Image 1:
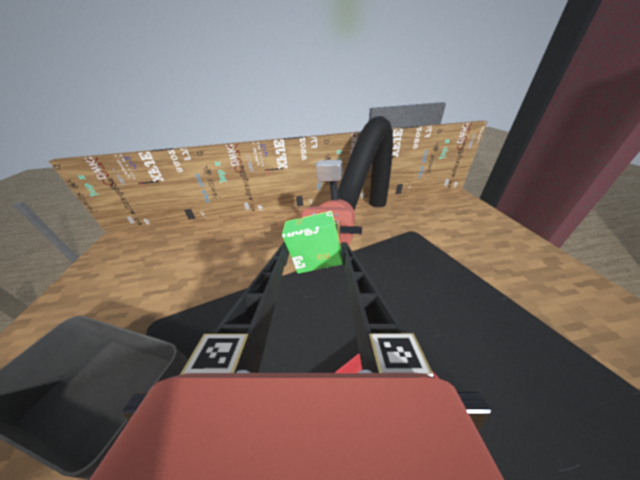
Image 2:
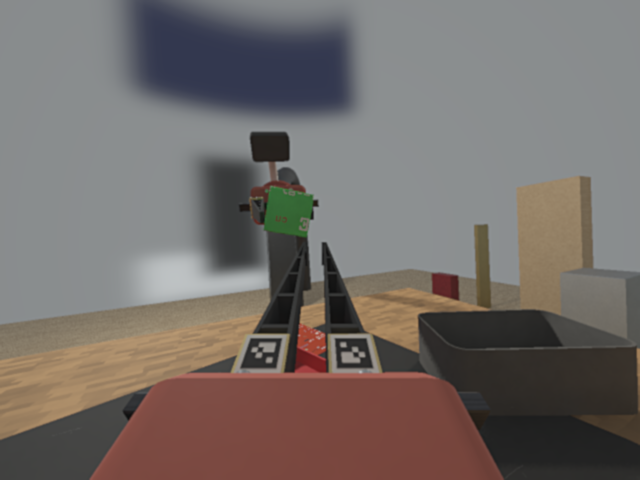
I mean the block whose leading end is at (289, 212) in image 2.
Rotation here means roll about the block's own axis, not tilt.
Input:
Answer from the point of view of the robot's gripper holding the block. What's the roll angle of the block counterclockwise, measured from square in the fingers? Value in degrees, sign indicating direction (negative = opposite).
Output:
+14
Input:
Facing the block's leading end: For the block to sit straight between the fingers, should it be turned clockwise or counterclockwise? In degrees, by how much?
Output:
counterclockwise, 14°
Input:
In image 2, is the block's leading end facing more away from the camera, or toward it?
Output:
toward
